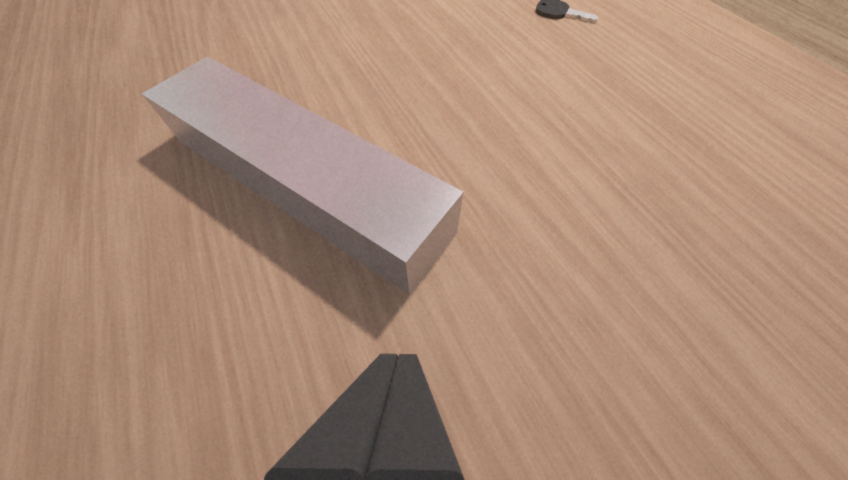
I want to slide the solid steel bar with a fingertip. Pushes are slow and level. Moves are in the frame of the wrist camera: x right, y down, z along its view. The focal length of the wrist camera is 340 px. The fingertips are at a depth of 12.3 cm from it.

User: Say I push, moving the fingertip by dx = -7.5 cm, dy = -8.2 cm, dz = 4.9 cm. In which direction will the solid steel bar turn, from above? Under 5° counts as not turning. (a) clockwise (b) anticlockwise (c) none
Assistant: c

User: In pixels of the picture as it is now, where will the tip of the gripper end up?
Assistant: (258, 163)

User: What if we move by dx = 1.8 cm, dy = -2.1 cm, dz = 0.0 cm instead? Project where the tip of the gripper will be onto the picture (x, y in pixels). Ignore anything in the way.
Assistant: (447, 301)
